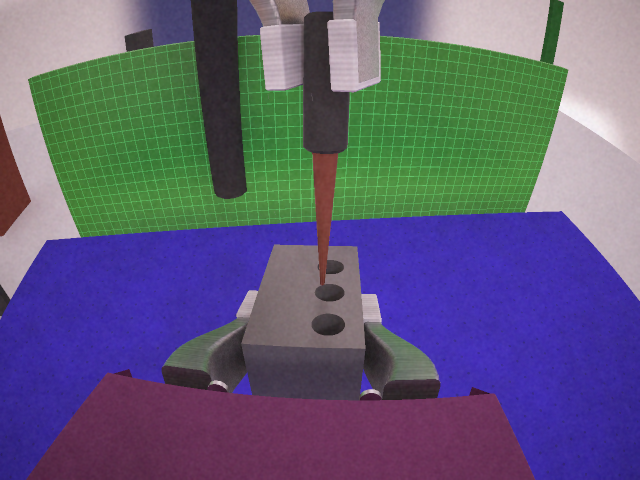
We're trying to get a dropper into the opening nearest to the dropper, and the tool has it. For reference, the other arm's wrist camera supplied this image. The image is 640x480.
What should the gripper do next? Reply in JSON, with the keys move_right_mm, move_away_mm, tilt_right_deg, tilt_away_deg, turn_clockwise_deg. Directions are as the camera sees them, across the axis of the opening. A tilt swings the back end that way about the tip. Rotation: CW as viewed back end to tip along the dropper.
{"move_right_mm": 2.5, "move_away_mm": -3.6, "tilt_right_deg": -1, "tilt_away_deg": 1, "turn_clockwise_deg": 0}
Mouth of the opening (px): (329, 292)
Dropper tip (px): (322, 284)
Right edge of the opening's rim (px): (344, 292)
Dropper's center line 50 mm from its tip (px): (325, 137)
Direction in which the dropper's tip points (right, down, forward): [-0.01, 0.88, 0.47]
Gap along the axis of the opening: 0.9 mm
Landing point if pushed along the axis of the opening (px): (322, 286)
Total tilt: 1 degree
